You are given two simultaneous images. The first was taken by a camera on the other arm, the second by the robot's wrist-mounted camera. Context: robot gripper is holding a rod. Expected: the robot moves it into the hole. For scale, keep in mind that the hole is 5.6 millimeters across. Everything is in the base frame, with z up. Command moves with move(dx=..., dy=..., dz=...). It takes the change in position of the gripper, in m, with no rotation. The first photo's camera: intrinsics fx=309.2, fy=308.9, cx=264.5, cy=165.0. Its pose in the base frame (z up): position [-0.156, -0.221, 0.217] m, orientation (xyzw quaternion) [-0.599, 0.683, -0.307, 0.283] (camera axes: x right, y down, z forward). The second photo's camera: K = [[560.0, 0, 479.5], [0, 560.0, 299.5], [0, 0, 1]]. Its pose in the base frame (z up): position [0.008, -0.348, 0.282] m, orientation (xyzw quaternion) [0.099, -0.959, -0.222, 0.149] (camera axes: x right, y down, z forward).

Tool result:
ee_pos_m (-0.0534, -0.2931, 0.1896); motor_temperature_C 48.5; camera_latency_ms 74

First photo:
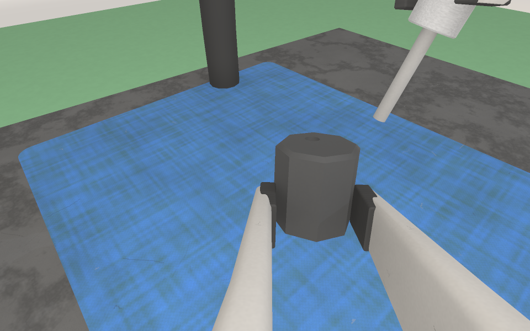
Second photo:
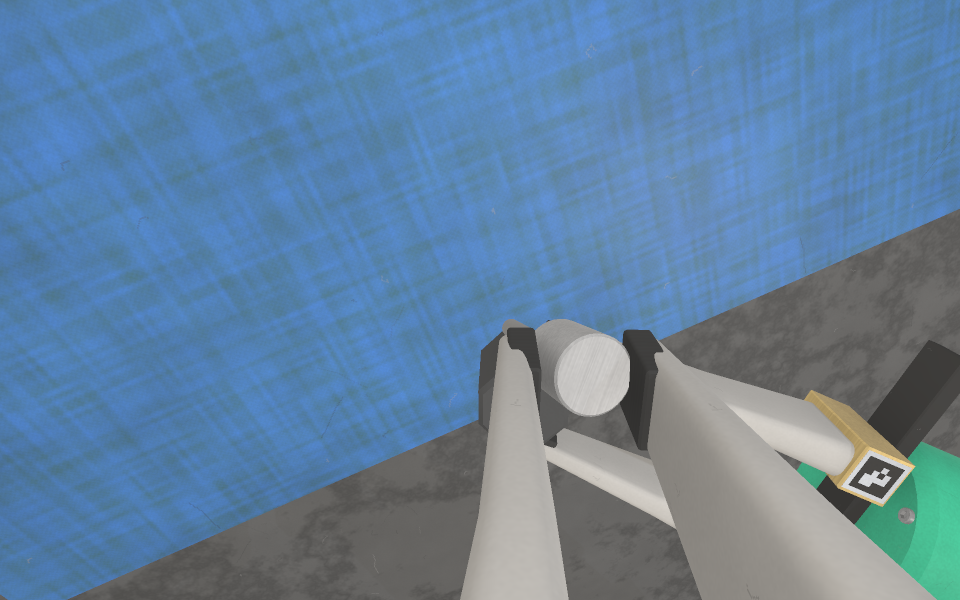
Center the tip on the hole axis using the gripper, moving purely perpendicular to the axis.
move(dx=-0.0062, dy=0.0289, dz=0.0042)
